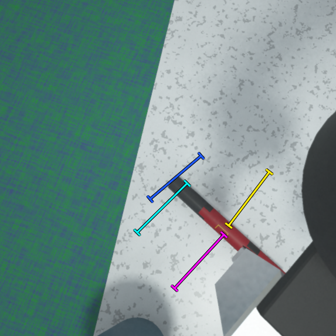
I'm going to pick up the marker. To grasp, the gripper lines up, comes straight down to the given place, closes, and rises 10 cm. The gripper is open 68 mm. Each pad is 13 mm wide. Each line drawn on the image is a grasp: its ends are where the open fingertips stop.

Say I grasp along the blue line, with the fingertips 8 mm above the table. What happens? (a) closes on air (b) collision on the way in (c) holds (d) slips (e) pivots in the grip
c
